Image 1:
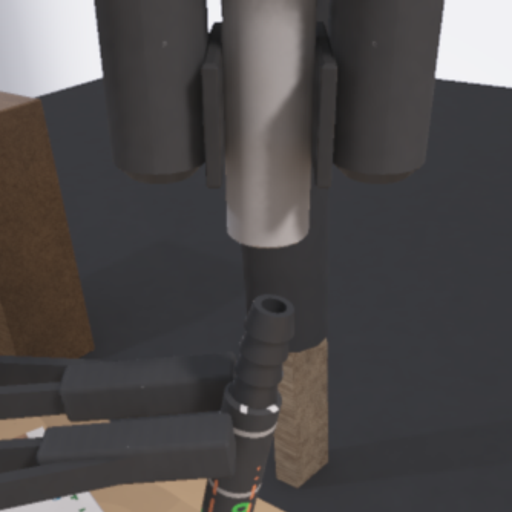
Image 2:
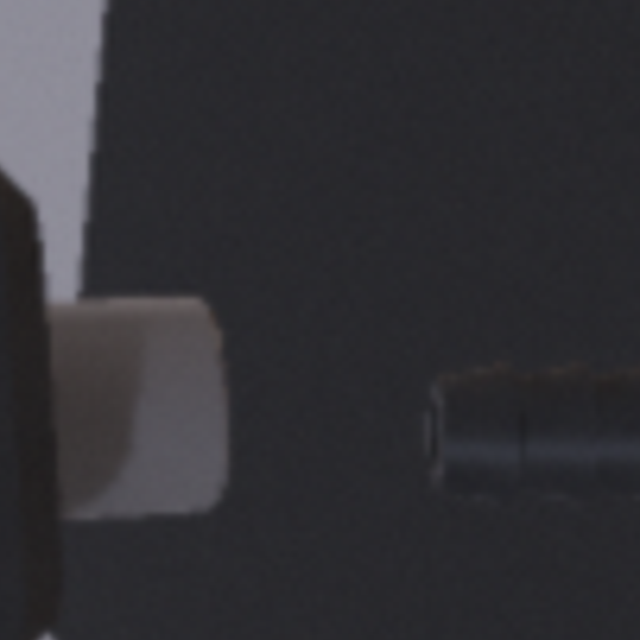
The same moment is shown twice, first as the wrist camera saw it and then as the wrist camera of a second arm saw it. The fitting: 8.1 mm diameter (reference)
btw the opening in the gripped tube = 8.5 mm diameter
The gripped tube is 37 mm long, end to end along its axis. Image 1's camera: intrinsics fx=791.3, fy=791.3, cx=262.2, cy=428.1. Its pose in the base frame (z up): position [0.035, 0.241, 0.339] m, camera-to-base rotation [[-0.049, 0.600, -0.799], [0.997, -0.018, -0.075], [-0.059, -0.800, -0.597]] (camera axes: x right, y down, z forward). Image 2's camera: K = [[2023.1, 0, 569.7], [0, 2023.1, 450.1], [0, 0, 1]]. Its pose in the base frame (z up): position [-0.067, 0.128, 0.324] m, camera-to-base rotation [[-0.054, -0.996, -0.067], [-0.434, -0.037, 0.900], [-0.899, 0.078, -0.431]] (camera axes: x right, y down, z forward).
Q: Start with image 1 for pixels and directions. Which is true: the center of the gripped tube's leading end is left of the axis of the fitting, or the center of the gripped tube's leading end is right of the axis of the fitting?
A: Left
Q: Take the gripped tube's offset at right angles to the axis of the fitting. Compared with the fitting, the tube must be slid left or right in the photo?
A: Right
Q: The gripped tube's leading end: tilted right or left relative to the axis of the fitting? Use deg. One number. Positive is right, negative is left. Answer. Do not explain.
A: 11
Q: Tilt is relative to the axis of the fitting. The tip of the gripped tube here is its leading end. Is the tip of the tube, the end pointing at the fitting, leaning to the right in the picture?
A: Yes
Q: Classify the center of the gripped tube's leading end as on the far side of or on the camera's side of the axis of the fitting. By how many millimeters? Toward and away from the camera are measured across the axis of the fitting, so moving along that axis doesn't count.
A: Camera's side, 2 mm
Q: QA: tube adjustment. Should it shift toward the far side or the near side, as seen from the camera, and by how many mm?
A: Far side, 2 mm
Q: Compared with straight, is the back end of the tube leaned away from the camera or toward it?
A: Away from the camera
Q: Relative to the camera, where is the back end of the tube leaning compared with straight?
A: Away from the camera
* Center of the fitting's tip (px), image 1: x=274, y=305
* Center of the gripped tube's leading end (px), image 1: x=267, y=231
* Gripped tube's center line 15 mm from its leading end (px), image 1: x=268, y=122
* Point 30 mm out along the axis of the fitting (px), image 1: x=319, y=110
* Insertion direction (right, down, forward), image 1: [-0.18, 0.74, 0.64]
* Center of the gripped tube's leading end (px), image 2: x=205, y=403
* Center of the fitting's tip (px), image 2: x=436, y=434
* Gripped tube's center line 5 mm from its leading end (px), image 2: x=111, y=408
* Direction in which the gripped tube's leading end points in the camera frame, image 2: [0.92, -0.06, 0.38]
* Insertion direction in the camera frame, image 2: [0.98, -0.01, 0.20]
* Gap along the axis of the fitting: 13 mm
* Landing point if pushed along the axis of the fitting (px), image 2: x=444, y=402
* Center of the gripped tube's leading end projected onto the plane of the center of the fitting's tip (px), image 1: x=251, y=308
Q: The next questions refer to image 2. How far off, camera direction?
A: 3 mm too close to the camera.
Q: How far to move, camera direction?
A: 3 mm away from the camera.
